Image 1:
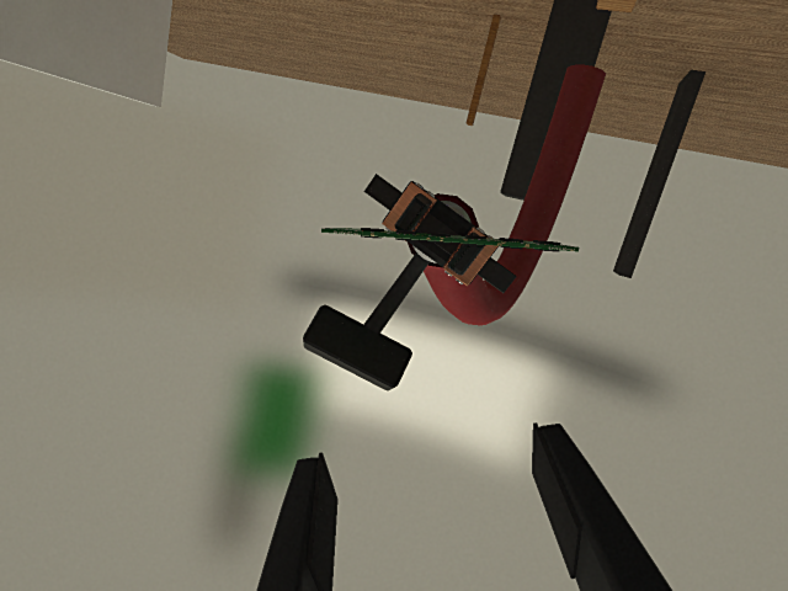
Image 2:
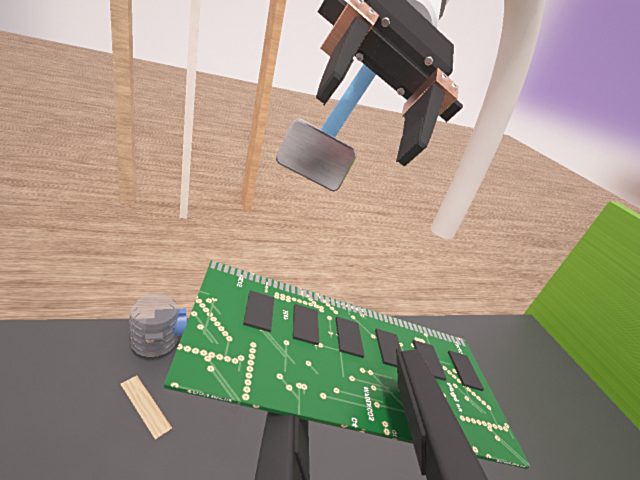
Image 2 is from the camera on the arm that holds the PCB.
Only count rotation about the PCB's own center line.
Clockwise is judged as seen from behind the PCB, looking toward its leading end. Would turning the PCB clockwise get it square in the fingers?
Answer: No
